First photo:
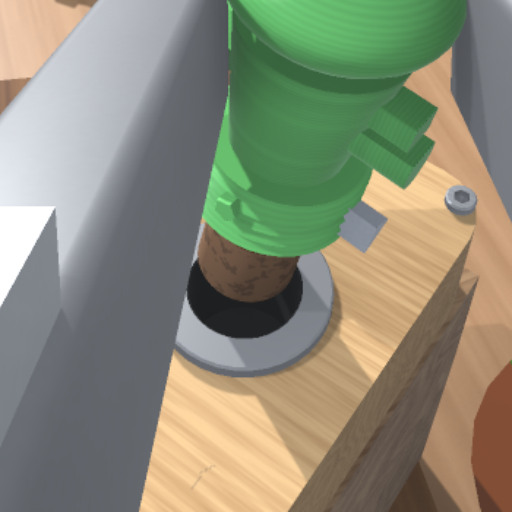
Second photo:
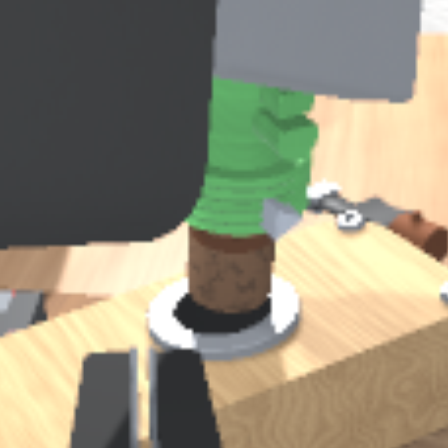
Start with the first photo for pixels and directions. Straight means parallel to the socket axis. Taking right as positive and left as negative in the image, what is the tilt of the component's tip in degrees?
-10°
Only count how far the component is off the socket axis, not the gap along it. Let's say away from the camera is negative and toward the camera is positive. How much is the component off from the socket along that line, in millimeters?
-4 mm
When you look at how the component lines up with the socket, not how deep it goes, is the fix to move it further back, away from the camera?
No
